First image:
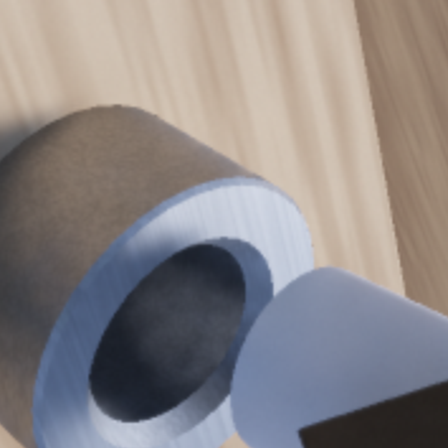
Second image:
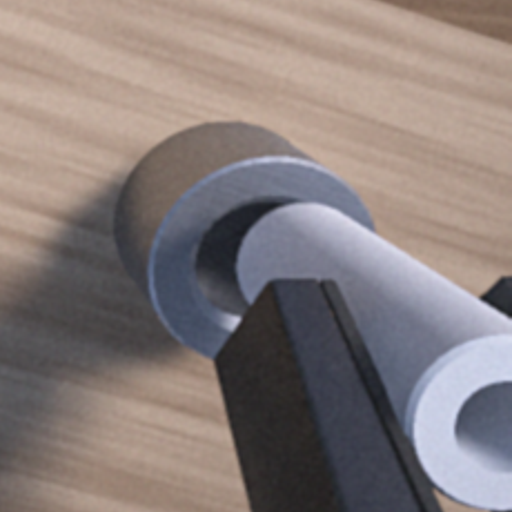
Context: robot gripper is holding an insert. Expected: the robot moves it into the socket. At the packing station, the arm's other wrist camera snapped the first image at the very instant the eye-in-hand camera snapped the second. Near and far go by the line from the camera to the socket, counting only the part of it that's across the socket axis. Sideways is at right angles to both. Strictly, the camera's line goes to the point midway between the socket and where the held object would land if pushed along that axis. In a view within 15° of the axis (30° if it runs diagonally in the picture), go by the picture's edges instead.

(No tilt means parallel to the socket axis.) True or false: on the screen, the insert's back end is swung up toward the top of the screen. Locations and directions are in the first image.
True
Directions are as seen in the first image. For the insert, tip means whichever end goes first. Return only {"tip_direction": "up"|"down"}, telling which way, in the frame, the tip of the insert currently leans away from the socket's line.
{"tip_direction": "down"}
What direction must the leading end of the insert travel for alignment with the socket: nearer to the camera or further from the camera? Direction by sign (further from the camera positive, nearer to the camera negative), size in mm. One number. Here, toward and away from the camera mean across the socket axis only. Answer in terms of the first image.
-0.4
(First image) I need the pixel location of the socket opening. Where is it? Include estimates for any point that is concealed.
(182, 345)
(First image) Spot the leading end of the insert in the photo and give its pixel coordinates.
(302, 361)
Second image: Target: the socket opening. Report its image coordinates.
(264, 266)
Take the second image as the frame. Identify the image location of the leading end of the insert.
(303, 265)
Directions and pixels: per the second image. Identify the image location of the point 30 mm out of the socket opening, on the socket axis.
(461, 460)
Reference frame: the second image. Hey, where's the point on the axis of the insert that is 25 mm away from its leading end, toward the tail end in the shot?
(473, 402)
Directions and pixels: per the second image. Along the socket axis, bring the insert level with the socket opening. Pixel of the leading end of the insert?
(268, 234)
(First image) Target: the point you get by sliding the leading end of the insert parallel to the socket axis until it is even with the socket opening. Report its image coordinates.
(218, 302)
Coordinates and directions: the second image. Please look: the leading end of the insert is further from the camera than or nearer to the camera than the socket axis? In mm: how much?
nearer, 2.6 mm
